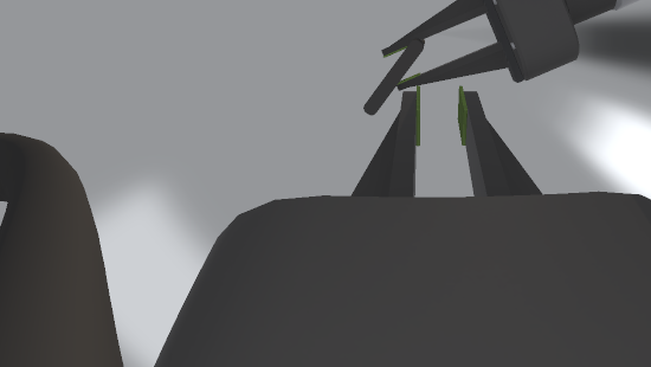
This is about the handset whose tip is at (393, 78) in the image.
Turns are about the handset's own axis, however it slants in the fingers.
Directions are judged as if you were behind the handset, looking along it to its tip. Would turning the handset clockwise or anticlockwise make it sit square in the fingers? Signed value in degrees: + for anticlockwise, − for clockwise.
30
